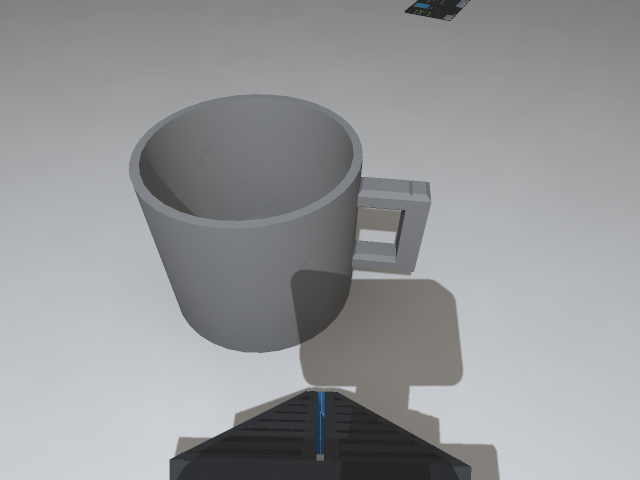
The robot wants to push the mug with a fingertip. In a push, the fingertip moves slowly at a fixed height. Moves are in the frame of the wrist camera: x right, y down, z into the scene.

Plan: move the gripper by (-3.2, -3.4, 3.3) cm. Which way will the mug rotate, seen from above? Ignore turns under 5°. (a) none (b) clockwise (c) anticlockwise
b

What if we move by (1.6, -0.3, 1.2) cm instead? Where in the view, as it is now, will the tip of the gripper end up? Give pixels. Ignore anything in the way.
(359, 390)
